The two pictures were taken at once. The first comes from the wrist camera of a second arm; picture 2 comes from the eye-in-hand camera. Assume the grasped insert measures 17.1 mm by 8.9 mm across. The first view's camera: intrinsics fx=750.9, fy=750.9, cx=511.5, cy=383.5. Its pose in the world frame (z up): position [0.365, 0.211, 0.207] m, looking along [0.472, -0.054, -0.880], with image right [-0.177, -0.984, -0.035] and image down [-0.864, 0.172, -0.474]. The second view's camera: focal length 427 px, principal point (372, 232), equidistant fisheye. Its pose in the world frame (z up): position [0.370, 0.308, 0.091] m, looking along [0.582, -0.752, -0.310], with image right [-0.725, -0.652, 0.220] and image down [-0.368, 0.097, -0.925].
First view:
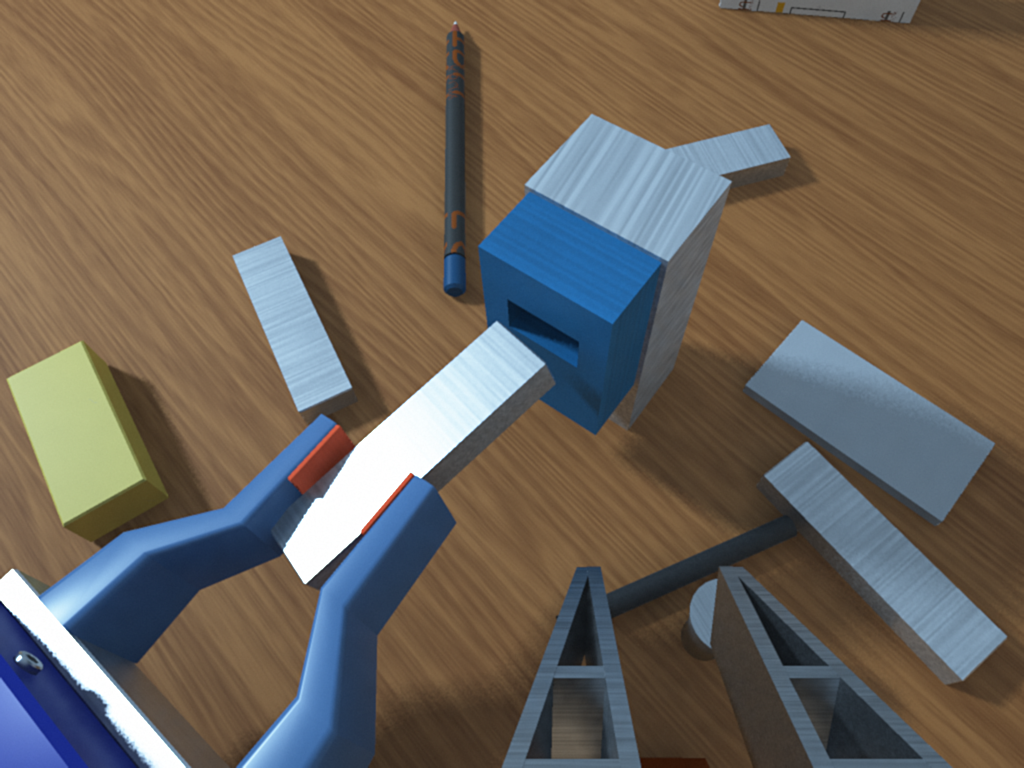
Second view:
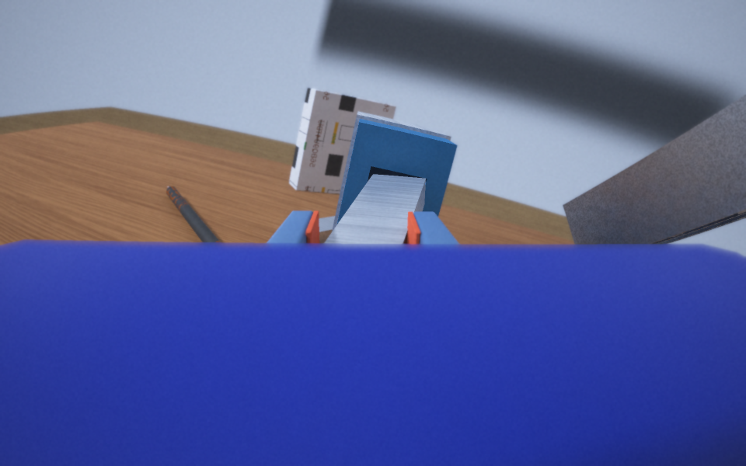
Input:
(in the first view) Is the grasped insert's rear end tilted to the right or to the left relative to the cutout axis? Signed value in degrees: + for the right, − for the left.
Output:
-8
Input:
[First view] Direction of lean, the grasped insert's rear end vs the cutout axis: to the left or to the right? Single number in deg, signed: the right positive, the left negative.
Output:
-8
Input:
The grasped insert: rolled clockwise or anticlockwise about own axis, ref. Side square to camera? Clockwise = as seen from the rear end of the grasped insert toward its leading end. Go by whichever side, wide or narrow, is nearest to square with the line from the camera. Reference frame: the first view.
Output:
Anticlockwise
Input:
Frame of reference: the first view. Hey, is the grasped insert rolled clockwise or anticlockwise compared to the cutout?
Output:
Anticlockwise
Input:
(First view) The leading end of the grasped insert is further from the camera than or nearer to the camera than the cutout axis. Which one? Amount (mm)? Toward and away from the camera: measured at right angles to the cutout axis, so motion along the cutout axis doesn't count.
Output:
Nearer, 1.5 mm
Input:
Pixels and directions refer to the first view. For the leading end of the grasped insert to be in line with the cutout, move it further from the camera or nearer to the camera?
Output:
Further
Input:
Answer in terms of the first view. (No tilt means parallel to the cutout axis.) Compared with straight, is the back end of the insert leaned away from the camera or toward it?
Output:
Away from the camera
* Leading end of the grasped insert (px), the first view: (527, 351)
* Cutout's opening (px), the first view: (542, 333)
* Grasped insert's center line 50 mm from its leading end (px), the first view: (356, 505)
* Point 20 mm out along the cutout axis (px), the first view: (488, 397)
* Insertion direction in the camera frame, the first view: [0.60, -0.72, 0.36]
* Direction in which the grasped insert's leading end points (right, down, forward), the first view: [0.73, -0.67, 0.12]
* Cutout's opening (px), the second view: (395, 188)
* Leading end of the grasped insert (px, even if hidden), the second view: (399, 188)
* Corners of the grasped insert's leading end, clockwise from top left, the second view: (374, 175), (424, 179), (423, 202), (374, 198)
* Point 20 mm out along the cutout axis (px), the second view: (400, 203)
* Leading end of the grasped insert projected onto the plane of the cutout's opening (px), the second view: (397, 184)
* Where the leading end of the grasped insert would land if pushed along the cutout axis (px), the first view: (544, 331)
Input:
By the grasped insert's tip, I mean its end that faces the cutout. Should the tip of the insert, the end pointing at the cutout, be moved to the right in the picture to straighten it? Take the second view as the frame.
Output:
No
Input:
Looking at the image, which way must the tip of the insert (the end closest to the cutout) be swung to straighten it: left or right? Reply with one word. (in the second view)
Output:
left
